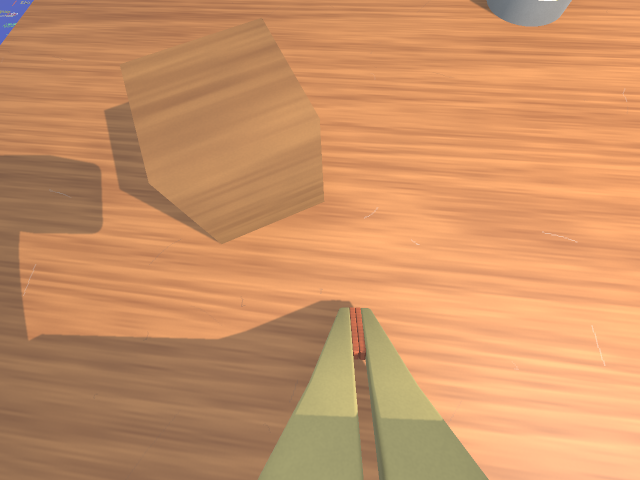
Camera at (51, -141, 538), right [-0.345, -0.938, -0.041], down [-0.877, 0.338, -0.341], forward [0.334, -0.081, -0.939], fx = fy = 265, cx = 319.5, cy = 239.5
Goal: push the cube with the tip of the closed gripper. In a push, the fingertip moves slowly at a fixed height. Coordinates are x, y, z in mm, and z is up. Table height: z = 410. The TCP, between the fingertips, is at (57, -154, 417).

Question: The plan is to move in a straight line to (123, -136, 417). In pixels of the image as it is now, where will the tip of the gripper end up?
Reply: (272, 199)

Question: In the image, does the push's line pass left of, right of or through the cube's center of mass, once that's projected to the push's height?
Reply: Through it

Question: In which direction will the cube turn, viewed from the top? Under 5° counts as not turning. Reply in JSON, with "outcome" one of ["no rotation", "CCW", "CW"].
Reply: {"outcome": "no rotation"}

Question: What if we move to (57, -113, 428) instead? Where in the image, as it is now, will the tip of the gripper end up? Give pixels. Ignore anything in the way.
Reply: (258, 346)

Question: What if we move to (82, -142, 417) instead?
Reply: (309, 269)
